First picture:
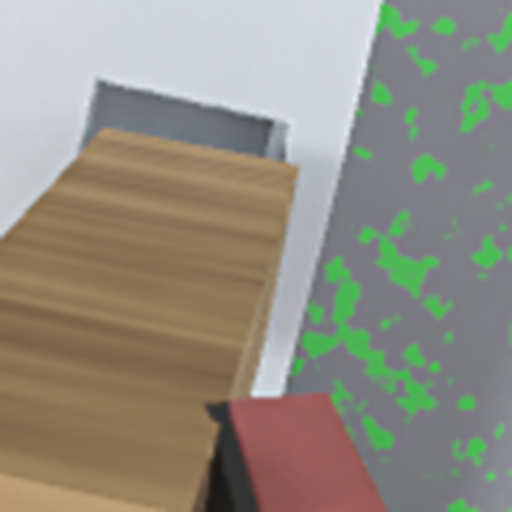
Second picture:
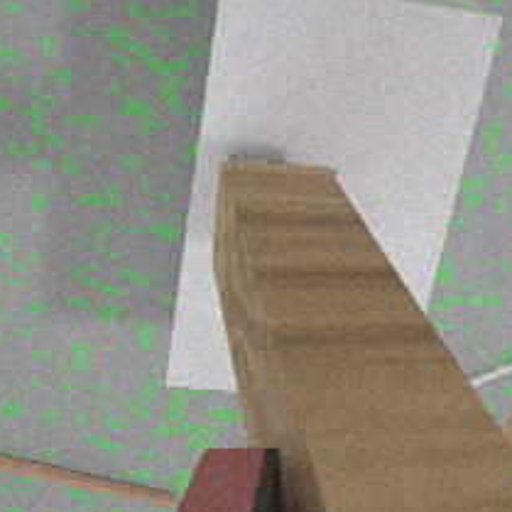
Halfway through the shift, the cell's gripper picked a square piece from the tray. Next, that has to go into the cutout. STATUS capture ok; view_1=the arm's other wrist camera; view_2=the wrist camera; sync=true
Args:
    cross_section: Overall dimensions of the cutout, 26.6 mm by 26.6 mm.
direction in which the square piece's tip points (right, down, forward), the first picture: [0.26, -0.07, 0.96]
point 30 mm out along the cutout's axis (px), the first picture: (167, 249)
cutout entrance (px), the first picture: (171, 197)
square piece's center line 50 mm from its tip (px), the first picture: (125, 354)
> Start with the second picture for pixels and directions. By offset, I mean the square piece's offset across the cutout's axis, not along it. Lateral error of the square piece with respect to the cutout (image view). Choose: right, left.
Left
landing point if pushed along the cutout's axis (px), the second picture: (267, 197)
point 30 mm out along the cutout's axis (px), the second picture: (282, 265)
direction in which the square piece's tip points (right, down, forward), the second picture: [-0.24, -0.34, 0.91]
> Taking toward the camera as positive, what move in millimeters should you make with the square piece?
-3.9 mm
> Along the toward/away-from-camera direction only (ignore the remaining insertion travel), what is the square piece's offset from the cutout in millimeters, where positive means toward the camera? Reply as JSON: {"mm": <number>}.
{"mm": 3.9}
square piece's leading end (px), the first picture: (184, 241)
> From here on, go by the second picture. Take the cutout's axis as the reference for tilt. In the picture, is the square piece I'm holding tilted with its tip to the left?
Yes
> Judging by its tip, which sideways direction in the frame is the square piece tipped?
Left
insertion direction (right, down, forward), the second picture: [-0.13, -0.36, 0.92]
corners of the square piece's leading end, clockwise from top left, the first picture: (104, 127), (300, 164), (262, 354), (71, 315)
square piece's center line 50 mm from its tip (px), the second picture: (311, 319)
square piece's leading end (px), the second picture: (269, 213)
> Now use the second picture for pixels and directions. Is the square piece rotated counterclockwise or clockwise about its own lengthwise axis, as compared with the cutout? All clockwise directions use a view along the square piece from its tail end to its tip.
counterclockwise
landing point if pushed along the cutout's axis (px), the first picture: (185, 224)
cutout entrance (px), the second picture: (275, 210)
